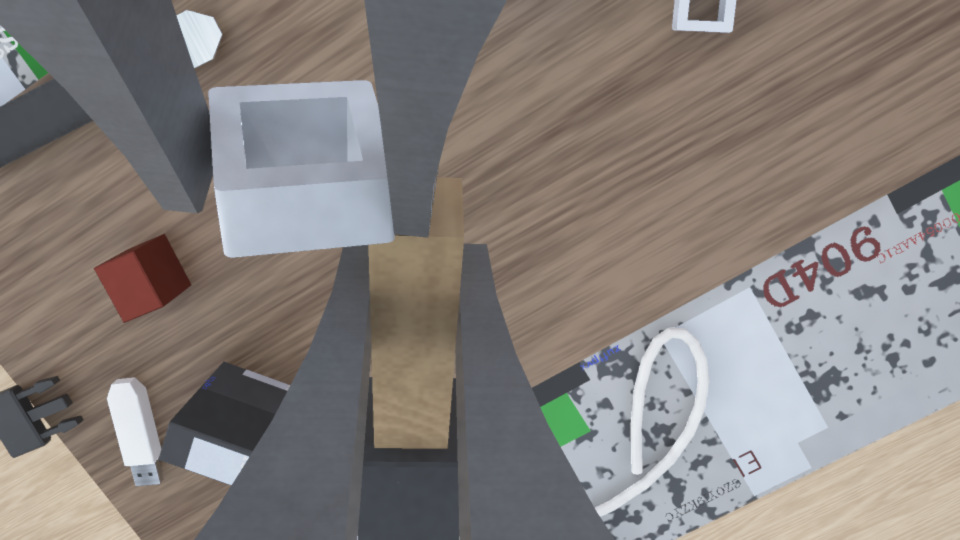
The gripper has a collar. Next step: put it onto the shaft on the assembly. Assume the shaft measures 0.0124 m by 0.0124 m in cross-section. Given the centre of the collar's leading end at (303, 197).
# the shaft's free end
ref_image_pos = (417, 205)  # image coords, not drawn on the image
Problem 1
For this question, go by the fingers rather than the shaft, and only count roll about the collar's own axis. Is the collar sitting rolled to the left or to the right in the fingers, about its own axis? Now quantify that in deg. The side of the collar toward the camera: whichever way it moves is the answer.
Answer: right, 19 degrees
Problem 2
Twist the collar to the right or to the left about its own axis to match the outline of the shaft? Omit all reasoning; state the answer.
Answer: left
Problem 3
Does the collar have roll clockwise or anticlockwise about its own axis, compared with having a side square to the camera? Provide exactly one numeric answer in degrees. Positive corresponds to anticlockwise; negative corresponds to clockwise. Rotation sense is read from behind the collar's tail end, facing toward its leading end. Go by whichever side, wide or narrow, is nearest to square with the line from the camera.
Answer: 4
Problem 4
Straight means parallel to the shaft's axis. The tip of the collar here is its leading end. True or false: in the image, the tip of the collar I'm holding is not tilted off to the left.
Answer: False
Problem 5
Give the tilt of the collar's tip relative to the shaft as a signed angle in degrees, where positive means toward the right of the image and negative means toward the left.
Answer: -2°
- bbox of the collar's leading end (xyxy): [217, 144, 395, 260]
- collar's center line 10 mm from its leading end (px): (299, 135)
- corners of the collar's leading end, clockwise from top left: (217, 154), (369, 144), (395, 243), (224, 260)
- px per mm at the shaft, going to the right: 7.4
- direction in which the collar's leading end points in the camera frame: [-0.10, 0.70, 0.70]
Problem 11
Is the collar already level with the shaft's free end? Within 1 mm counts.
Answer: yes
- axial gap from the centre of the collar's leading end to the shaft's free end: 0.6 mm
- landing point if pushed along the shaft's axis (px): (303, 200)
